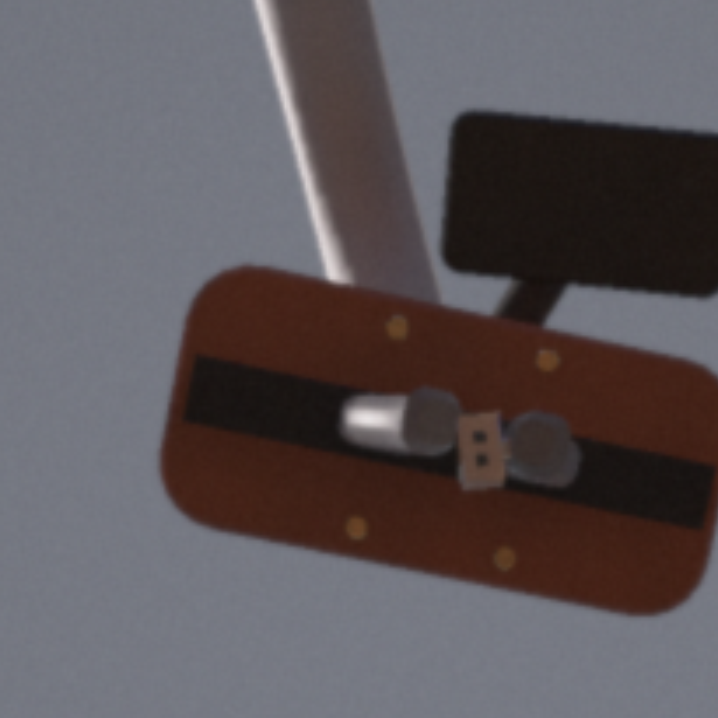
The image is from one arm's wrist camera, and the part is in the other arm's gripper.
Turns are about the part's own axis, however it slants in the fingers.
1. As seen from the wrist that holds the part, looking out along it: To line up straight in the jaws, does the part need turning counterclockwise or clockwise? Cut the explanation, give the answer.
Counterclockwise
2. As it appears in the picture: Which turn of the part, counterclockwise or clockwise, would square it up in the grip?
Clockwise
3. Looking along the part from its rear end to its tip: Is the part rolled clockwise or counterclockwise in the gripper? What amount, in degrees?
Clockwise, 17.5 degrees
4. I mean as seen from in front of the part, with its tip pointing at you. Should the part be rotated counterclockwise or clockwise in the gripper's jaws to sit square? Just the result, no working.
Clockwise
